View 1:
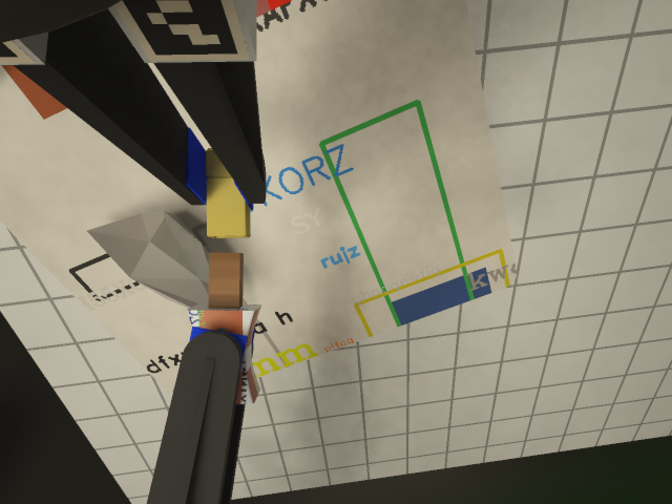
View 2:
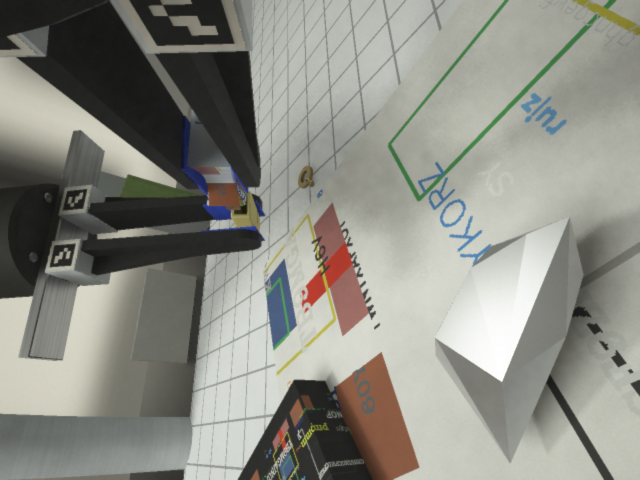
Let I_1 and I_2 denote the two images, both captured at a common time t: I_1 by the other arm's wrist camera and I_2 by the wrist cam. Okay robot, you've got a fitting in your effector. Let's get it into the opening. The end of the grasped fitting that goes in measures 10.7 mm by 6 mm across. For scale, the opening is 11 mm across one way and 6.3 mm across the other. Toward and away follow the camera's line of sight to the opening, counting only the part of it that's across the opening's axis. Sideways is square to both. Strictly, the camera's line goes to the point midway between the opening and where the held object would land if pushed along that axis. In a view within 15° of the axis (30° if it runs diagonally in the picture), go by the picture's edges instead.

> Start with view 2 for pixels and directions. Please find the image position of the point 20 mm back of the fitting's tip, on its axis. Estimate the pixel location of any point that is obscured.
[227, 179]
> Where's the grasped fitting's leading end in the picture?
[234, 199]
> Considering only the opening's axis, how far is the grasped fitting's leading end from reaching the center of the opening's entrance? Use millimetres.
5.8 mm
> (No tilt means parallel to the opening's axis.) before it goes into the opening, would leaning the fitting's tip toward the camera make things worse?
no
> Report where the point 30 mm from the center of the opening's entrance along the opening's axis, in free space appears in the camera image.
[227, 170]
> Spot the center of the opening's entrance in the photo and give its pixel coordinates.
[241, 204]
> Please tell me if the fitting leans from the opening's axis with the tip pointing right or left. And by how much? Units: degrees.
2.2° left
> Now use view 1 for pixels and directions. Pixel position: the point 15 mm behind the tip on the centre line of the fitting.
[226, 294]
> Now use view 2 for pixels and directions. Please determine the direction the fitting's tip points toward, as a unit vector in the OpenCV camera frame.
[-0.06, 0.33, 0.94]
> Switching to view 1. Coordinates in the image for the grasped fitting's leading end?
[226, 252]
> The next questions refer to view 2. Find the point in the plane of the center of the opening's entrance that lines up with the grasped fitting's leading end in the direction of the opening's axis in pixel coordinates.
[236, 205]
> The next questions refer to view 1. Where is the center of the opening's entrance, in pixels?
[229, 237]
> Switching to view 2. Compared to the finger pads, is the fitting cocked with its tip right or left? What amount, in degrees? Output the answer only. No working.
3.5° left
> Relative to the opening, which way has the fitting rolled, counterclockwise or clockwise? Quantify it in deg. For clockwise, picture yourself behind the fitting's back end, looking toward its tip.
0.0°
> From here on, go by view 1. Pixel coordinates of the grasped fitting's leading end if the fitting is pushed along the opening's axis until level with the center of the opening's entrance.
[226, 236]
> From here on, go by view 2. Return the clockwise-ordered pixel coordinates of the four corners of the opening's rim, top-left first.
[235, 194], [247, 193], [247, 214], [233, 214]
